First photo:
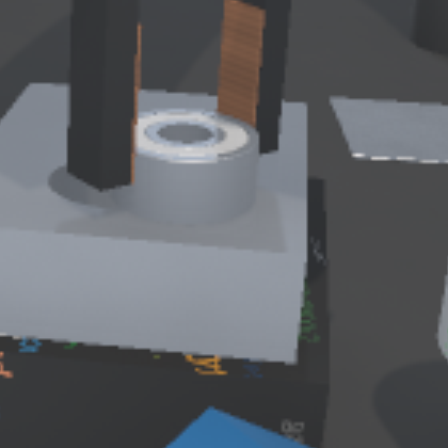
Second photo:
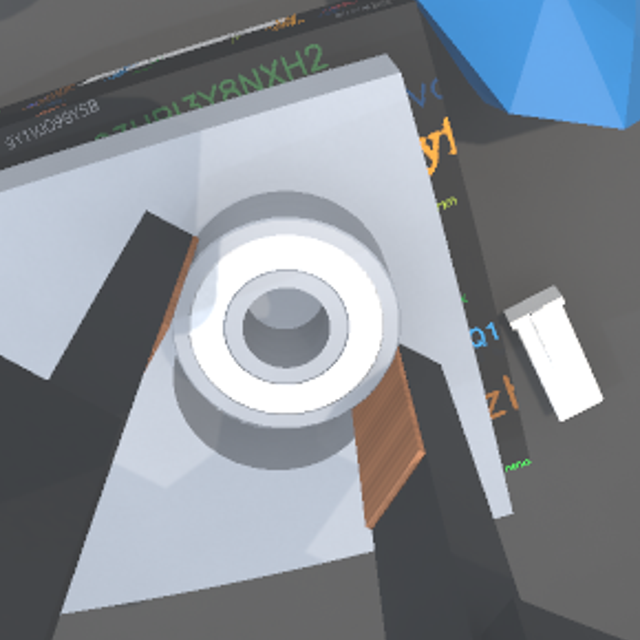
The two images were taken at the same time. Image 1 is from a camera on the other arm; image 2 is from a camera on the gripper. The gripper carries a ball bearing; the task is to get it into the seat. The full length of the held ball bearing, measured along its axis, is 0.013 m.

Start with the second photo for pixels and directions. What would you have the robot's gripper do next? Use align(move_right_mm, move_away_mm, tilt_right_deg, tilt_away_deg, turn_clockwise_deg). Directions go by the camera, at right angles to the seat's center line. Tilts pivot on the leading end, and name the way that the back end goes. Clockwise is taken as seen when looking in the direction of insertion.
align(-0.5, 14.3, -2, 0, 0)
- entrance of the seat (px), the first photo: (120, 181)
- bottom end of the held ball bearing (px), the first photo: (182, 193)
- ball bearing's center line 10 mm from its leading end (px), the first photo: (184, 146)
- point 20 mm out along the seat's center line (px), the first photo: (124, 87)
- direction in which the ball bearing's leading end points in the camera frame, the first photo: [-0.01, 0.89, 0.46]
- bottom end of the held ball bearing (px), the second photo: (284, 292)
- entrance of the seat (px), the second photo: (275, 382)
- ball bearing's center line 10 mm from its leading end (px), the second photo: (286, 320)
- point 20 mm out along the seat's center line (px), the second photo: (271, 452)
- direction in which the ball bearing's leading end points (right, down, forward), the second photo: [-0.02, -0.26, 0.97]
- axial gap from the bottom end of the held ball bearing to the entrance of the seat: 0.7 mm
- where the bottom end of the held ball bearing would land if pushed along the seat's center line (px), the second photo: (284, 290)
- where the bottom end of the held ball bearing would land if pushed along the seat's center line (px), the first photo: (182, 196)
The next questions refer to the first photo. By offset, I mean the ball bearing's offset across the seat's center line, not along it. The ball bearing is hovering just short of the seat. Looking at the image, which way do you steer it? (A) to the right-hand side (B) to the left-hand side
B
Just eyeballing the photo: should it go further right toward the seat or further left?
It should go further left.
